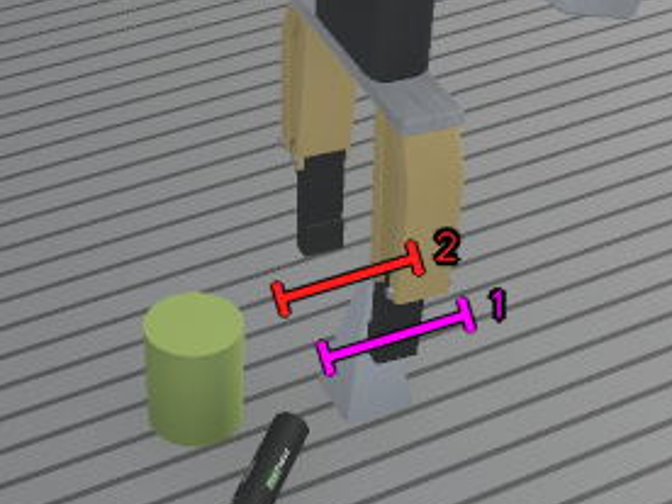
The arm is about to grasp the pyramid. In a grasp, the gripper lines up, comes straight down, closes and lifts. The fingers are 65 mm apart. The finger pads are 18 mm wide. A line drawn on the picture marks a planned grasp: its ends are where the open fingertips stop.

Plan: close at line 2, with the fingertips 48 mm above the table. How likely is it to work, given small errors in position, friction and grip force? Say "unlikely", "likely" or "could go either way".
unlikely
